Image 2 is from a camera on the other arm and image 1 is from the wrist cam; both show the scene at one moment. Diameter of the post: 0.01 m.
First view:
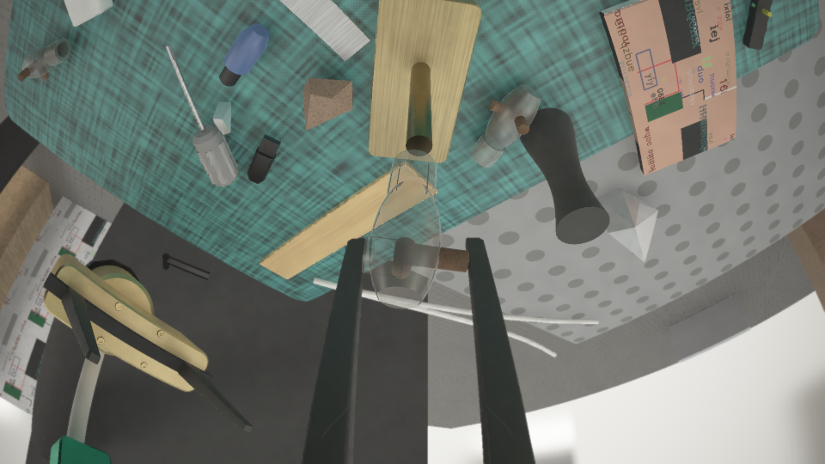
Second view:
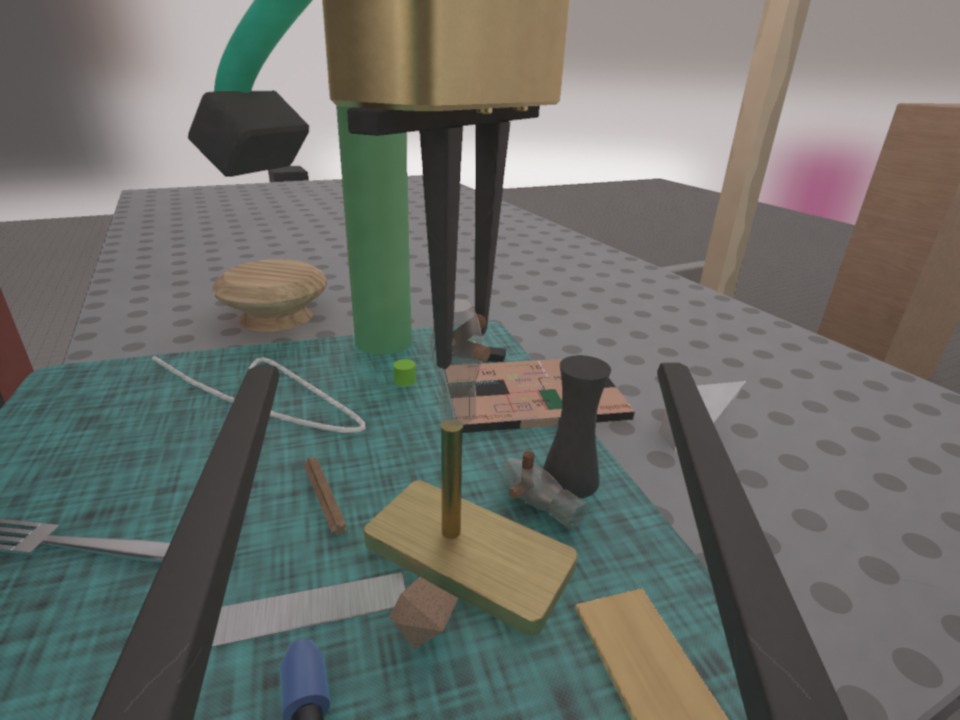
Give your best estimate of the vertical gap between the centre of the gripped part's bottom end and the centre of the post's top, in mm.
8 mm
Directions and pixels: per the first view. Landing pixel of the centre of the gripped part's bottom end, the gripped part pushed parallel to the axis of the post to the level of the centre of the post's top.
(414, 153)
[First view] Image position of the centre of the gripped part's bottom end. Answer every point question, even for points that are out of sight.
(414, 166)
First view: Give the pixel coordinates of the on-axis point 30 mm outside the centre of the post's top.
(417, 203)
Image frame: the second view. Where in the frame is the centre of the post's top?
(451, 425)
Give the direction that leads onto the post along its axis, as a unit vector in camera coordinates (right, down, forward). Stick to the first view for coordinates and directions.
[0.01, -0.78, 0.63]
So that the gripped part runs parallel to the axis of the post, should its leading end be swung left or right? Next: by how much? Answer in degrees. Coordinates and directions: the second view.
left, 1 deg
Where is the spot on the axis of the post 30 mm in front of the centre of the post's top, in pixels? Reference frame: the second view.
(452, 368)
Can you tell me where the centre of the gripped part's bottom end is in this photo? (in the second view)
(457, 414)
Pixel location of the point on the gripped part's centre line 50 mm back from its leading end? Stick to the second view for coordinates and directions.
(456, 314)
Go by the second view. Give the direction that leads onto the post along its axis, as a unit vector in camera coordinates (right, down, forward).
[-0.03, 0.88, 0.47]
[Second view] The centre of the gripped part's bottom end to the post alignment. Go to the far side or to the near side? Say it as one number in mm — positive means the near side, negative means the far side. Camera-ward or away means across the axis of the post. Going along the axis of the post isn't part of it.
-3
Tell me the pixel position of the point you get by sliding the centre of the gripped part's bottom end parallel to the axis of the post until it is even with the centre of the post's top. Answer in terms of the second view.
(457, 429)
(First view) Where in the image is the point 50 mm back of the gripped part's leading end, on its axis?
(400, 285)
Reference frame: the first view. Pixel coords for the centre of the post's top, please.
(419, 146)
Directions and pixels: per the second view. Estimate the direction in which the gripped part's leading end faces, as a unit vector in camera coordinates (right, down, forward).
[-0.01, 0.86, 0.51]
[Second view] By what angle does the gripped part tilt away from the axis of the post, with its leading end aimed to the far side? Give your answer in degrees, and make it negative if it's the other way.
+3
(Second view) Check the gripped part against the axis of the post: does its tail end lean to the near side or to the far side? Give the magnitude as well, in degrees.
near side, 3 deg
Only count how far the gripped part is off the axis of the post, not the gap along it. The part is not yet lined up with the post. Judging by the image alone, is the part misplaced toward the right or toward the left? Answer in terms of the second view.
Toward the right
